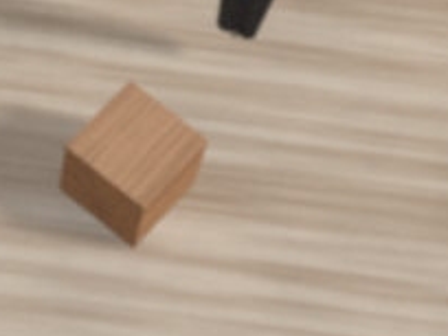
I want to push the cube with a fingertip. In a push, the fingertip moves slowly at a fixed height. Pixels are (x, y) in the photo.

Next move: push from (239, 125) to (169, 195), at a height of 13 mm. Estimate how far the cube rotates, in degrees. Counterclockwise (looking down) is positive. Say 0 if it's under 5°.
-37
